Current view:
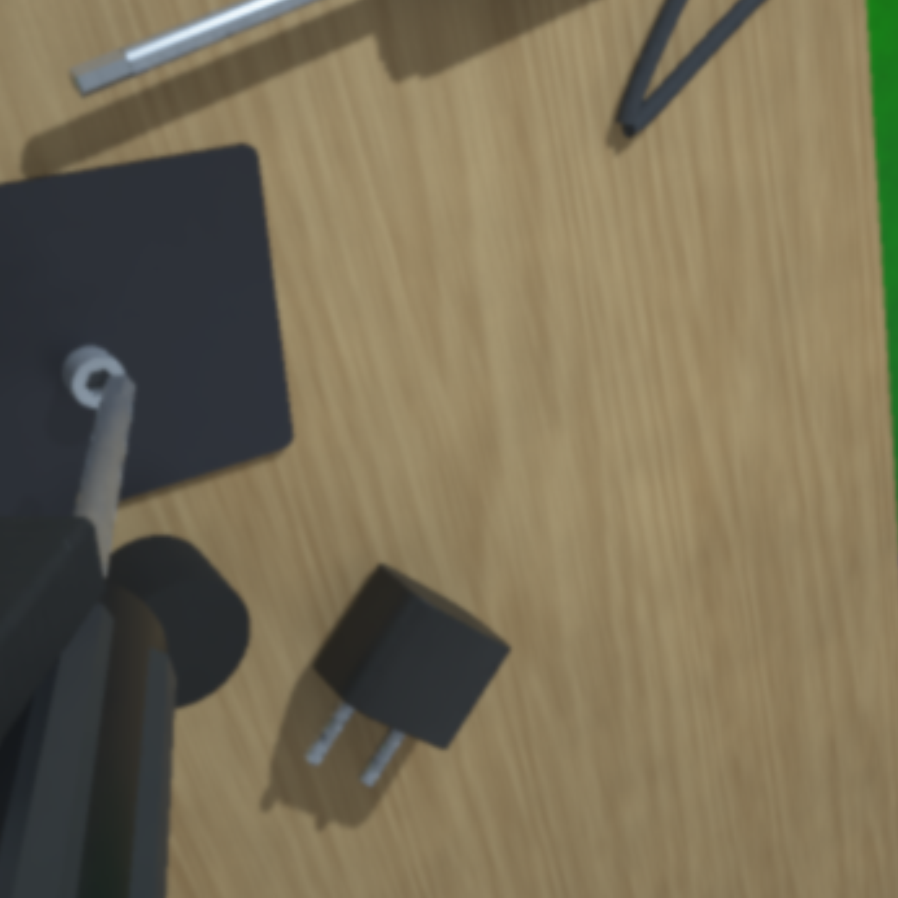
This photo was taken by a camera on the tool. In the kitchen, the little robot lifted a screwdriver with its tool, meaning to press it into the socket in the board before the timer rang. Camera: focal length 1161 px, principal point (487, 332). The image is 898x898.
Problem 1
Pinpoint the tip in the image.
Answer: (119, 386)
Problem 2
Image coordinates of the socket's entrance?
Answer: (99, 382)
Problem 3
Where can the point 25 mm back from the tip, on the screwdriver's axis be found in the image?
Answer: (108, 443)
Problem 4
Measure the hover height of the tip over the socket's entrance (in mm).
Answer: 15.3
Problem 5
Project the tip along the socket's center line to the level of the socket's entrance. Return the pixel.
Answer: (95, 363)
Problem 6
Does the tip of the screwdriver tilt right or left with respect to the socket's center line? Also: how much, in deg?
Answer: 21° right
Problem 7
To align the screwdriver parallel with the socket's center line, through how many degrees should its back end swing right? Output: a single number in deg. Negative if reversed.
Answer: 21
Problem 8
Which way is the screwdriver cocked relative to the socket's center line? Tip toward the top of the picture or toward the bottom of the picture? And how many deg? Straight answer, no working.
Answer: 1° up
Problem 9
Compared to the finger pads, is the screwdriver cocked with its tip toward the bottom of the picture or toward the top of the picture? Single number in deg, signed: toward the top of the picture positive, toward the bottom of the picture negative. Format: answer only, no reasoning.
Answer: 1
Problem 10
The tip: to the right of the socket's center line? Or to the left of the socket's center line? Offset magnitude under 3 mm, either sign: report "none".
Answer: none
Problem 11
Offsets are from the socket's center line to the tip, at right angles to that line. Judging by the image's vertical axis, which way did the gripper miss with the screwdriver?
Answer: Up
